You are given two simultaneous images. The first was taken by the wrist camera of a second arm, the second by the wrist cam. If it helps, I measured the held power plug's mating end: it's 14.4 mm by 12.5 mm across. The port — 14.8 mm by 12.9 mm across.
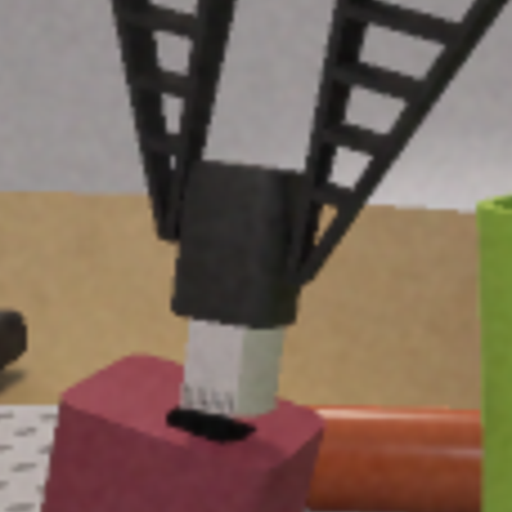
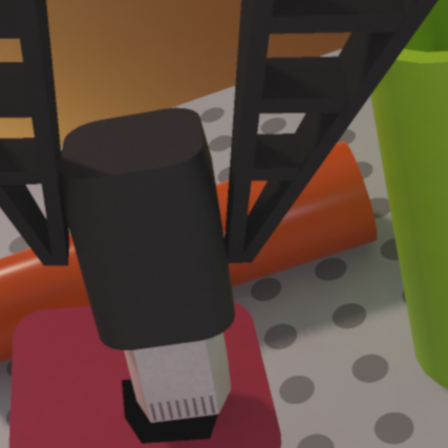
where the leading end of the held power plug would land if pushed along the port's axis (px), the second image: [183, 406]
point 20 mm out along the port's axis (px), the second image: [173, 316]
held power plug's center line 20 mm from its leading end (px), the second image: [161, 285]
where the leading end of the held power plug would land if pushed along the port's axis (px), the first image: [217, 427]
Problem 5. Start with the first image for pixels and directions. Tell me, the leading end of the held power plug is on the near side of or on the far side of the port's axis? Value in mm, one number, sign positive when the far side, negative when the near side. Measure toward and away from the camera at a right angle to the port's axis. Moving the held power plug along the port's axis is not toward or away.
-0.4
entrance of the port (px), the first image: [207, 424]
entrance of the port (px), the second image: [171, 407]
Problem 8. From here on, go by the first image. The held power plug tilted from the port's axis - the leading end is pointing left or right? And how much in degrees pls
6 degrees right
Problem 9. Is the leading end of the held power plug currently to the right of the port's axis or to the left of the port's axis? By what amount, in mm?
1.8 mm right
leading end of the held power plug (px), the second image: [183, 390]
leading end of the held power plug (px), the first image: [222, 408]
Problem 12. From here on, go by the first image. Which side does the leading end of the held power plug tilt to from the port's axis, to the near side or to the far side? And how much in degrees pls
11 degrees to the near side
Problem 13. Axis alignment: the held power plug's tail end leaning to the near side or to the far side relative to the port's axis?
far side
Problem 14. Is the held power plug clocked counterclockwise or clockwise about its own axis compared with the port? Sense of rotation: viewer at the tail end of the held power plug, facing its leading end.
clockwise
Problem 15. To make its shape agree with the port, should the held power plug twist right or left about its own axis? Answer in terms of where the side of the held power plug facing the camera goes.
right
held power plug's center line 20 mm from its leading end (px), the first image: [236, 295]
